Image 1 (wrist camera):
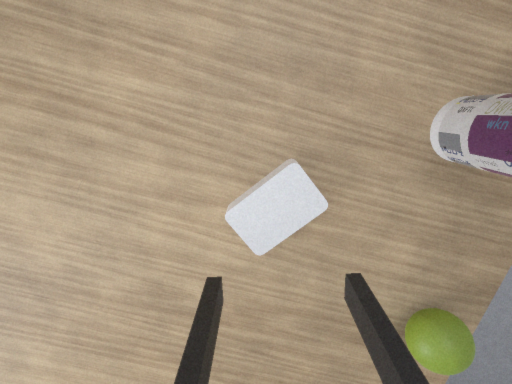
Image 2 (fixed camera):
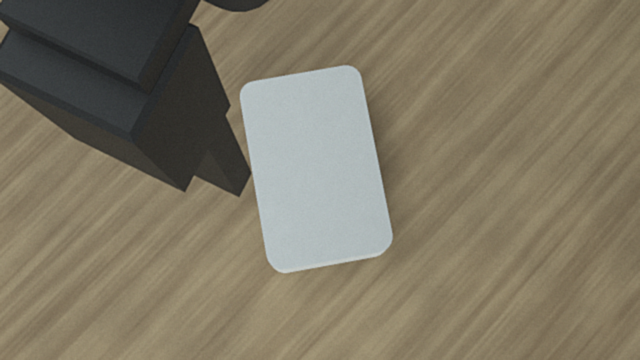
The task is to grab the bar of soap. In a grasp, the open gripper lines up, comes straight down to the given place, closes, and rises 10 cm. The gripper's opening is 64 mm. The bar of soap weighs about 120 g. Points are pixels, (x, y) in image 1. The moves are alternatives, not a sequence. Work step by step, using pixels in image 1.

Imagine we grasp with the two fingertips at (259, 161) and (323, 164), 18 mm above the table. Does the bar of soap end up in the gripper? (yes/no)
Way in: clear.
The fingers overlap it by 9 mm from their tips.
They meet a corner or a slope.
That's too steep for friction to hold.
Answer: no

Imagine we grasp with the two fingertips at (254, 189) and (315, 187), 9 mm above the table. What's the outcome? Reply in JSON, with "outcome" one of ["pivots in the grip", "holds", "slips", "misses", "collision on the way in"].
Way in: a finger hits the bar of soap at (252, 192).
Answer: {"outcome": "collision on the way in"}
